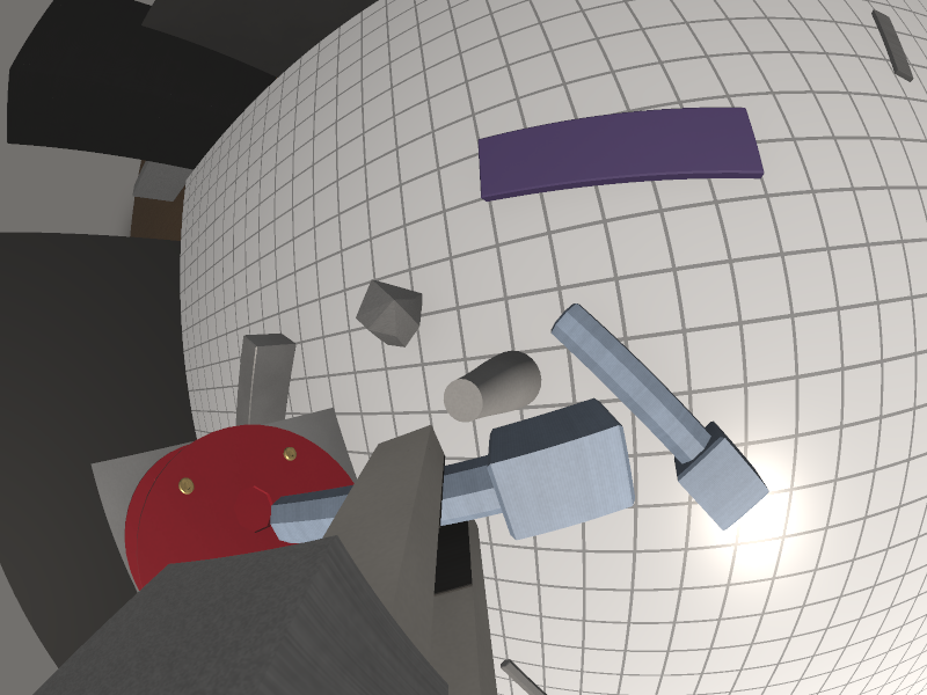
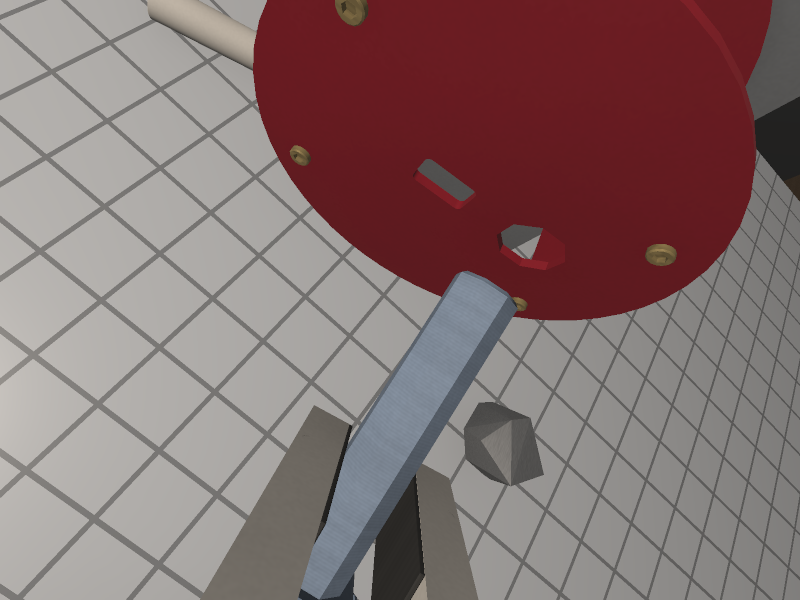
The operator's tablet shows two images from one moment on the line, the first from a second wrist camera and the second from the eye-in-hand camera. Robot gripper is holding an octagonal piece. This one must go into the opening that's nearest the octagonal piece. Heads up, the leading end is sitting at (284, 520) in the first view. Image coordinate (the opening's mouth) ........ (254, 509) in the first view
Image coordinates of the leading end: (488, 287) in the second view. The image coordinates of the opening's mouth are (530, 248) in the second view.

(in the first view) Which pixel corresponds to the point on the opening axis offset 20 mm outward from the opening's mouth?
(286, 510)
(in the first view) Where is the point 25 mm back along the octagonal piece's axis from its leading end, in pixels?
(358, 511)
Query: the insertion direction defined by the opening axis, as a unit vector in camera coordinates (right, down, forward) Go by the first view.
[-0.83, 0.32, 0.46]
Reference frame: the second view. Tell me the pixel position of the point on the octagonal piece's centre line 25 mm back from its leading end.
(418, 399)
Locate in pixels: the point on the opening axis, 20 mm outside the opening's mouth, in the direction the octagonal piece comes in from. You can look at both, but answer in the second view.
(498, 334)
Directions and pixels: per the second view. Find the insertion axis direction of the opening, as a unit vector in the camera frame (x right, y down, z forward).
[0.41, -0.82, 0.40]
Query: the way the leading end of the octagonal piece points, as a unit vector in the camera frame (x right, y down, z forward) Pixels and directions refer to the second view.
[0.54, -0.84, 0.08]
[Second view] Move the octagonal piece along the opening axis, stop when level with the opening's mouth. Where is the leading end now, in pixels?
(506, 241)
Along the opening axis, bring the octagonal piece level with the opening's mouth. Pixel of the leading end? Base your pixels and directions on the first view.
(266, 518)
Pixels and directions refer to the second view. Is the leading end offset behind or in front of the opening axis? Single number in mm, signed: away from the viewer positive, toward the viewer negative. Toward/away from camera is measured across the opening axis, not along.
0.5
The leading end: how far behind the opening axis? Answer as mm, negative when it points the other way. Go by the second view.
0.5
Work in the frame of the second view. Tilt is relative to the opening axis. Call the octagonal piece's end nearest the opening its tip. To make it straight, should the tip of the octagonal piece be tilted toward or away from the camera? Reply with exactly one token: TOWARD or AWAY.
AWAY
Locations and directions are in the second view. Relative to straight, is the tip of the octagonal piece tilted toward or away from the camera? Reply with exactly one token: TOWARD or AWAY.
TOWARD
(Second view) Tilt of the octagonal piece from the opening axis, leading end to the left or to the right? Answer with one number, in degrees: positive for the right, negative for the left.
10
